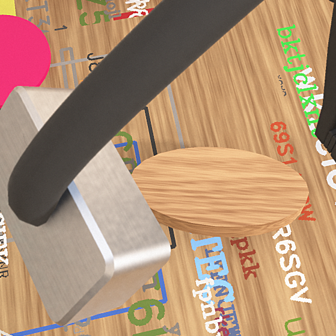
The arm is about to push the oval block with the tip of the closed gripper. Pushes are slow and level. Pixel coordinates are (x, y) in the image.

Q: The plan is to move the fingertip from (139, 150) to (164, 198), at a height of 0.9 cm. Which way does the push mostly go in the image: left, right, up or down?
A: down

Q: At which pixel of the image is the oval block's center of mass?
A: (218, 192)

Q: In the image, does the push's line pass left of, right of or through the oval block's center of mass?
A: Left of it

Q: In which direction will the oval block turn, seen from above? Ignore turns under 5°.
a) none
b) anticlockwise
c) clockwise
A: b
